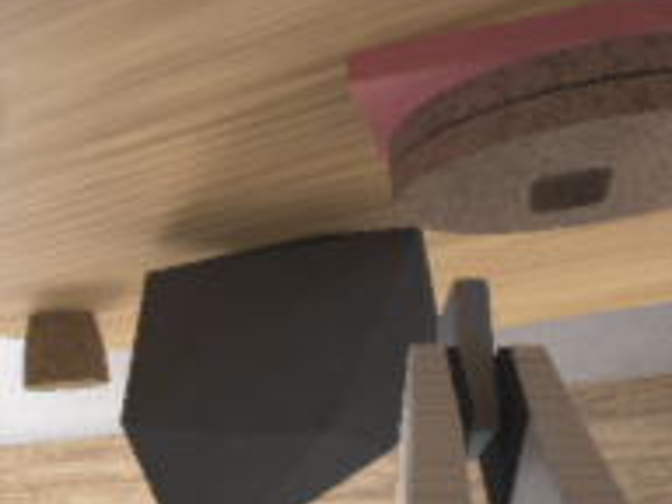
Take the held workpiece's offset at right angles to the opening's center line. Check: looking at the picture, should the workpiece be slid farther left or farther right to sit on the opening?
Farther right
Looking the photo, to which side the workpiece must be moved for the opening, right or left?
Right
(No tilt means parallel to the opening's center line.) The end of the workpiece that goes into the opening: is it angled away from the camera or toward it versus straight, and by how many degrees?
Away from the camera, 16°
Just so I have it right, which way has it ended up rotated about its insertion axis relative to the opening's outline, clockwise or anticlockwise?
Clockwise
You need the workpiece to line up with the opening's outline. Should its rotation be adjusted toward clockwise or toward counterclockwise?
It should be adjusted toward counterclockwise.
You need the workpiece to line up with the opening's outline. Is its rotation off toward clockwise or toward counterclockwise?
It's off toward clockwise.
